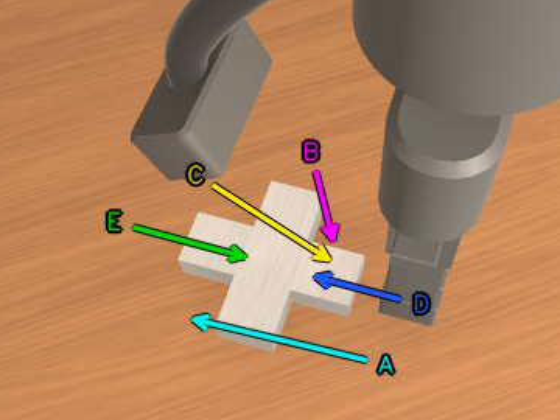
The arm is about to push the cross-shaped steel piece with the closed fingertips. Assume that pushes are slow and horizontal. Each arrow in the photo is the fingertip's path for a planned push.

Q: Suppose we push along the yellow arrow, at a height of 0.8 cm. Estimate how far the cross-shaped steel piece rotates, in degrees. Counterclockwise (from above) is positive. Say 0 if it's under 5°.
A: -38
